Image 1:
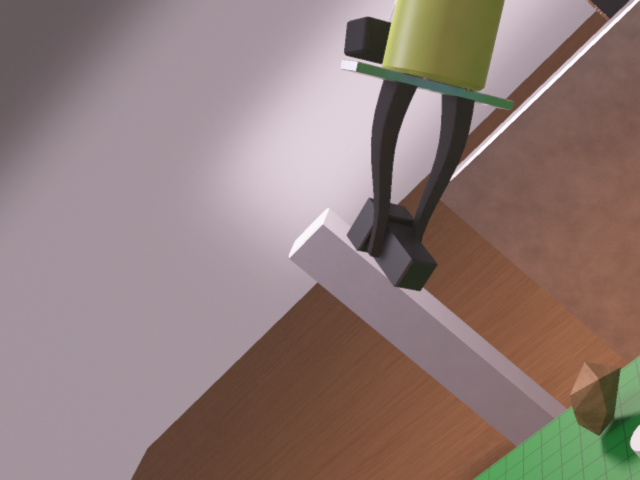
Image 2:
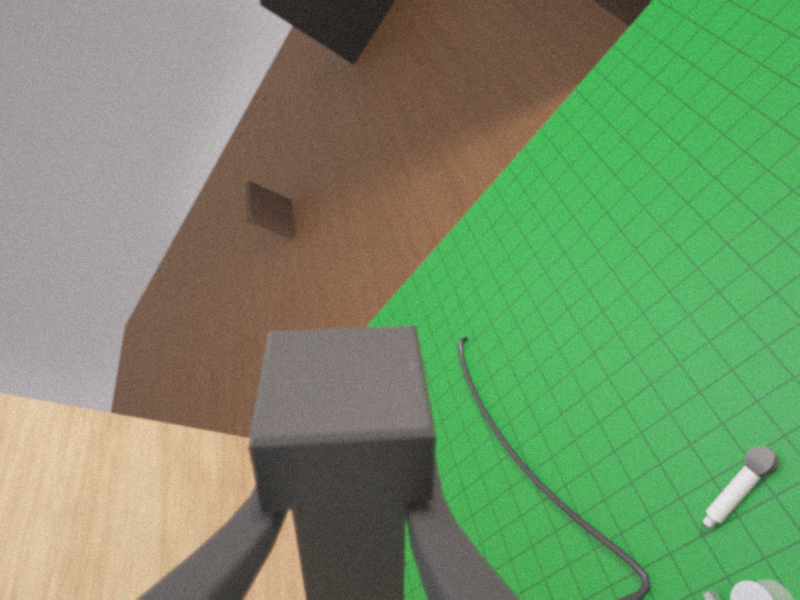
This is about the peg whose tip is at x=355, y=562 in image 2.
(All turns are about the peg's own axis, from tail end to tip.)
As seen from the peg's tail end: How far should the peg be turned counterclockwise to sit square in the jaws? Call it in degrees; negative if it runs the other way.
-4.2
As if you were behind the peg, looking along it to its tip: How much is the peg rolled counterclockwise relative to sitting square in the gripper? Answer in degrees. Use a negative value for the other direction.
4.2
